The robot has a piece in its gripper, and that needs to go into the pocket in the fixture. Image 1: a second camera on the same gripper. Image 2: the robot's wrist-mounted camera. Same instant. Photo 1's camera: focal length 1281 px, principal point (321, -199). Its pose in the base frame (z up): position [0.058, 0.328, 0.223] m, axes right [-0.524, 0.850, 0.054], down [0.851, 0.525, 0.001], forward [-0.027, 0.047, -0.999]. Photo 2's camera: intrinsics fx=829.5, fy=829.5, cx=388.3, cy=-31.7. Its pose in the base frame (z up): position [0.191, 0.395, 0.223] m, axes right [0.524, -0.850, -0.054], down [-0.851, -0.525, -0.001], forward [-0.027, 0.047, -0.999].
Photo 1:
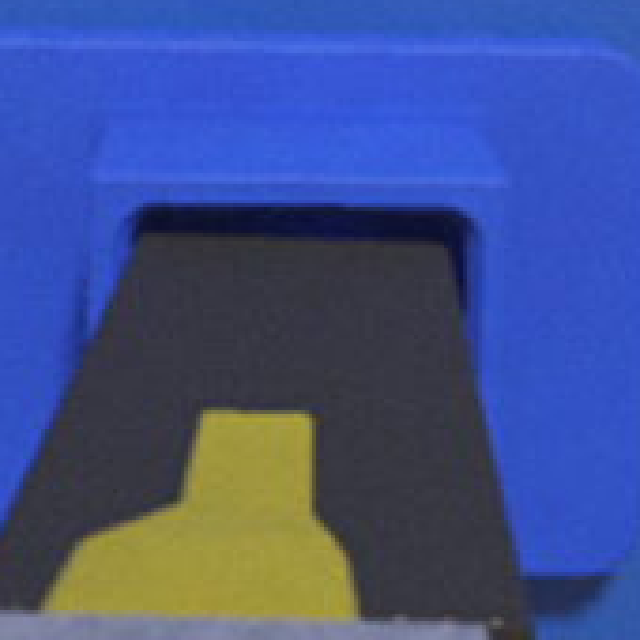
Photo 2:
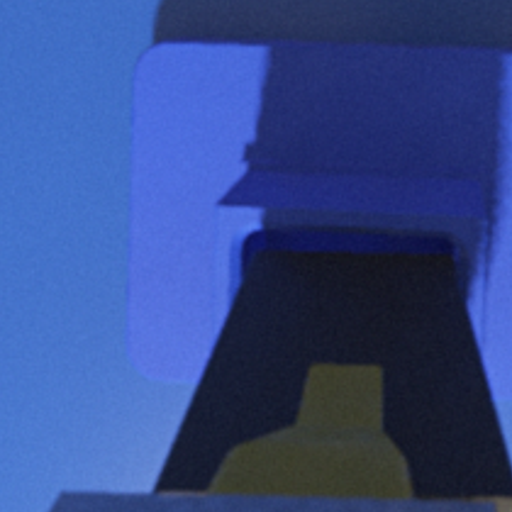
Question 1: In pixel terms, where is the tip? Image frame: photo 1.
(288, 346)
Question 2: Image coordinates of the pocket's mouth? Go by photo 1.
(297, 339)
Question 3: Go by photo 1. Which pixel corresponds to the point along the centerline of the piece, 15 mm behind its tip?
(282, 397)
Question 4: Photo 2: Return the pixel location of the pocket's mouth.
(346, 314)
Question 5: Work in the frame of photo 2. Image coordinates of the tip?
(351, 321)
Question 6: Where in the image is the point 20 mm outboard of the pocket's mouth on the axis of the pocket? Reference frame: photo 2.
(335, 358)
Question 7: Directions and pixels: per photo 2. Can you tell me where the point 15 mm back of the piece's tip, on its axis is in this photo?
(349, 354)
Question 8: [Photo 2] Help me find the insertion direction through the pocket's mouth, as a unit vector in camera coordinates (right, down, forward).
[0.05, 0.00, 1.00]
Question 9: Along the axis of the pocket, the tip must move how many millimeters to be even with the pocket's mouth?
2.8 mm
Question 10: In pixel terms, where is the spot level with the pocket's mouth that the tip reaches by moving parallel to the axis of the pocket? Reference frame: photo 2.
(353, 315)
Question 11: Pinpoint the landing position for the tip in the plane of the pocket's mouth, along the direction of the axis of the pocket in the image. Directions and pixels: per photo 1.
(287, 337)
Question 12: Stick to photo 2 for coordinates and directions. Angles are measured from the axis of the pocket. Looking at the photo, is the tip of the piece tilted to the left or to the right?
To the left.
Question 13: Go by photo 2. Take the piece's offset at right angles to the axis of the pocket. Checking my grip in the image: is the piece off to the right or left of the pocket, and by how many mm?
Right, 1.4 mm
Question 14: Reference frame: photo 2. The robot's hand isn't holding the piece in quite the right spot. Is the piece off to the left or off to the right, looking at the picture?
It's off to the right.
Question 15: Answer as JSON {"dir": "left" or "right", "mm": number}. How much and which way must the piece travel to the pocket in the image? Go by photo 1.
{"dir": "right", "mm": 1.4}
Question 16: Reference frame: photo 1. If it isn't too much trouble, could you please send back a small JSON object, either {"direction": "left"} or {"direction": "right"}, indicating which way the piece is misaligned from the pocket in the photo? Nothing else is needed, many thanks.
{"direction": "left"}
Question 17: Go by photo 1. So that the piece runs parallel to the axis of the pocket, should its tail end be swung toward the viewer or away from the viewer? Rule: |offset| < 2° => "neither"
neither
